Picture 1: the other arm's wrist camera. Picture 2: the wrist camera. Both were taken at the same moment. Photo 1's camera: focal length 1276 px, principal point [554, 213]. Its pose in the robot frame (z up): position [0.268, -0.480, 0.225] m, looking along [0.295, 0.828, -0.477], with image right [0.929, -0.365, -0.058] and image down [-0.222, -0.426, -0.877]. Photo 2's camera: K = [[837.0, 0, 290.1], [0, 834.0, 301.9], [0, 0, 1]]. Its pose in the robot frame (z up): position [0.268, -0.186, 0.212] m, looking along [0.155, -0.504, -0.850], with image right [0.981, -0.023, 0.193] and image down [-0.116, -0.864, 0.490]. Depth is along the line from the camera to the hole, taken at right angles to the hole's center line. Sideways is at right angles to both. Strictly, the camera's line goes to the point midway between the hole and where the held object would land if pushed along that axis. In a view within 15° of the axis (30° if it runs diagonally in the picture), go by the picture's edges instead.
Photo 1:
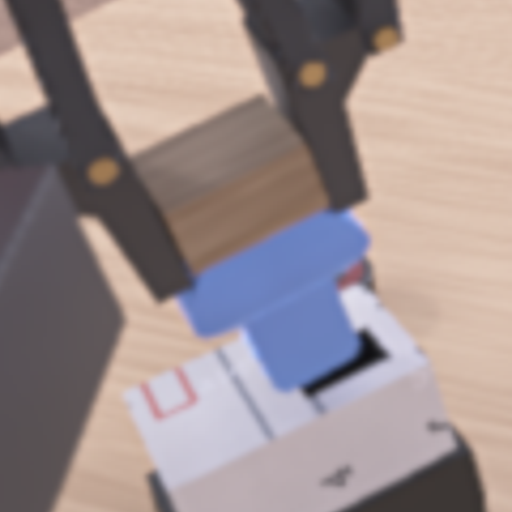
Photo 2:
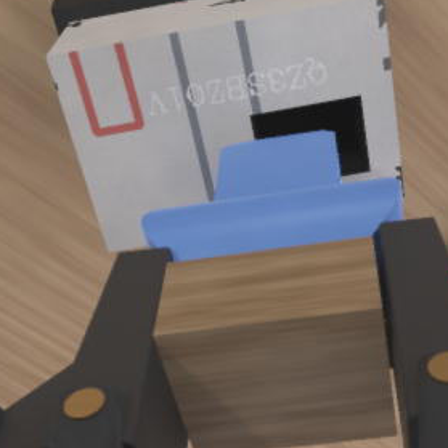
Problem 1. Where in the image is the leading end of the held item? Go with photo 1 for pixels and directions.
[310, 359]
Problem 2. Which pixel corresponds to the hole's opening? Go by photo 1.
[337, 361]
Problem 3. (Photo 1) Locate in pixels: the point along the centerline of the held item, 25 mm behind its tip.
[273, 278]
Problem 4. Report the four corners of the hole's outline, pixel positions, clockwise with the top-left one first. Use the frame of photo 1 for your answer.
[282, 365], [366, 325], [393, 357], [306, 399]
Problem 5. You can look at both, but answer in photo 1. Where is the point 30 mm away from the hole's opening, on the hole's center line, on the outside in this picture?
[300, 252]
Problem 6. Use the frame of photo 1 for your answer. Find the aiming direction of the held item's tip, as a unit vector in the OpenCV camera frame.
[0.18, 0.74, 0.64]
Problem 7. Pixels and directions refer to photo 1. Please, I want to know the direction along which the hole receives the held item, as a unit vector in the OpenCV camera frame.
[0.17, 0.83, 0.53]
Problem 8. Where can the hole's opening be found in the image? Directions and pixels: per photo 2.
[311, 144]
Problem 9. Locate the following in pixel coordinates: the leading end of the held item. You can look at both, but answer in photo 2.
[284, 164]
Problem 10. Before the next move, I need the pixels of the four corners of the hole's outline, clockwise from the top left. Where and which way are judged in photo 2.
[249, 115], [361, 95], [370, 171], [264, 190]
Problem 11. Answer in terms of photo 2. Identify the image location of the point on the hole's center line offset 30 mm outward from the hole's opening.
[327, 210]
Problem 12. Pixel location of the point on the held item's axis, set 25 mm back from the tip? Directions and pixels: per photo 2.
[283, 240]
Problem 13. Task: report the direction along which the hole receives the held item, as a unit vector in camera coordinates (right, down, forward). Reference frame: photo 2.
[-0.06, -0.52, 0.85]
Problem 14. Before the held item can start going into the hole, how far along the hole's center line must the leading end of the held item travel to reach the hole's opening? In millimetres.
4.6 mm
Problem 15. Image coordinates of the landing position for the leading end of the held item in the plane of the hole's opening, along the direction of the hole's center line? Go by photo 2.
[283, 155]
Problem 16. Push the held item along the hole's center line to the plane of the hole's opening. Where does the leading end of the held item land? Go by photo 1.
[316, 375]
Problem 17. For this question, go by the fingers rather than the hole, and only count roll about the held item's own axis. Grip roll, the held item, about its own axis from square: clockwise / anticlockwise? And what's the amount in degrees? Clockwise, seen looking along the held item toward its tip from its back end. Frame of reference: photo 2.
1° anticlockwise
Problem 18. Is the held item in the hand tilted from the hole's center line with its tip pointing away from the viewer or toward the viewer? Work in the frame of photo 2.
toward
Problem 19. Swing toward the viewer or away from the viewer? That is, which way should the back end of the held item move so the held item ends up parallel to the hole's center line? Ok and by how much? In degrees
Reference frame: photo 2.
7° toward
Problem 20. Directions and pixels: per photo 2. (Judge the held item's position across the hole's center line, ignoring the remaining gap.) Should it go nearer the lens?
Yes
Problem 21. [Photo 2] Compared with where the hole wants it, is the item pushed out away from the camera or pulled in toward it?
Pushed out
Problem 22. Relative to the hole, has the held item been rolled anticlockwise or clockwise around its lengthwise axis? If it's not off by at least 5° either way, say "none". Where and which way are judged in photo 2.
none
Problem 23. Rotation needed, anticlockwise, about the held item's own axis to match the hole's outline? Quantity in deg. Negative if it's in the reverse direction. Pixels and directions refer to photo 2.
0
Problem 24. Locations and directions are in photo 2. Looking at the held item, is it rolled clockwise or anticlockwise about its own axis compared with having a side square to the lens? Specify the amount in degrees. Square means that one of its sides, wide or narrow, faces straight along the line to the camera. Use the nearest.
10° anticlockwise
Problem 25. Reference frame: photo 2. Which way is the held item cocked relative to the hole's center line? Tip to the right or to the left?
right
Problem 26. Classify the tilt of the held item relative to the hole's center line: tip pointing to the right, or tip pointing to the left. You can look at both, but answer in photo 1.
right
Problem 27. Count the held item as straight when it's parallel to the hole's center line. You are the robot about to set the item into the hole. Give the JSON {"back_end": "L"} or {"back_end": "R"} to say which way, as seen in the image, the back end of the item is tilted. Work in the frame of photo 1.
{"back_end": "L"}
